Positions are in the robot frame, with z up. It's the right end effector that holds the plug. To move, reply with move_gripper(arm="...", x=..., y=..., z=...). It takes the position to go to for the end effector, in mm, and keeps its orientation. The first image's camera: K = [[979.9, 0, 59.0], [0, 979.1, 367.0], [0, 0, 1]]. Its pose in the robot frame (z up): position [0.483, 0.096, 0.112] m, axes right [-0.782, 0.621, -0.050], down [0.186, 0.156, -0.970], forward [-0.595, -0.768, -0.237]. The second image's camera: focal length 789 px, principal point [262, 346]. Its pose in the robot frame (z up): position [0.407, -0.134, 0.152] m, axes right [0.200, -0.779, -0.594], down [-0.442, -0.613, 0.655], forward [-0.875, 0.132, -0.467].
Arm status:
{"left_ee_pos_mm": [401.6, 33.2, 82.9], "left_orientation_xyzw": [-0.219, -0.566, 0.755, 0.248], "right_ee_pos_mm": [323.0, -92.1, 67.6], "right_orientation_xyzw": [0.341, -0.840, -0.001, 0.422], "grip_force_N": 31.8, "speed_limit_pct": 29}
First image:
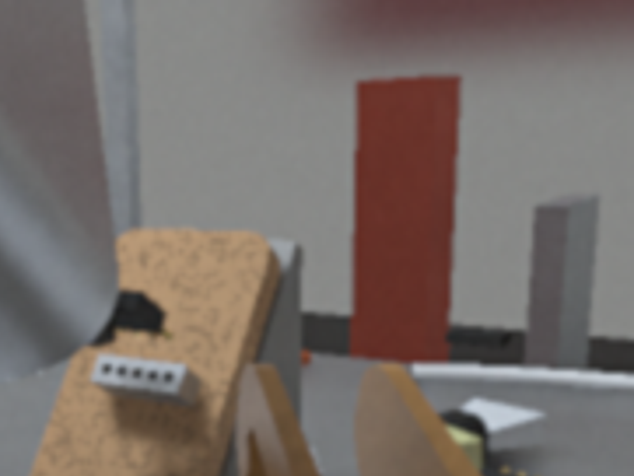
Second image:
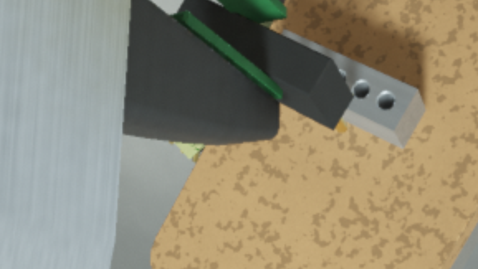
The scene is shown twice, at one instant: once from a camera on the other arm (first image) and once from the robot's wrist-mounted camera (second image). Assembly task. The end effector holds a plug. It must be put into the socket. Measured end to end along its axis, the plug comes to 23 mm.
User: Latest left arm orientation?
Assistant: [-0.219, -0.566, 0.755, 0.248]
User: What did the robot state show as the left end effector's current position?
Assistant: [401.6, 33.2, 82.9]
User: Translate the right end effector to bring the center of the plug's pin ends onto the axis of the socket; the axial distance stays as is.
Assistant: move_gripper(arm="right", x=328.3, y=-92.6, z=60.6)
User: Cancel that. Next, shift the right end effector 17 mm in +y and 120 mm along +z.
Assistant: move_gripper(arm="right", x=323.0, y=-75.1, z=187.6)
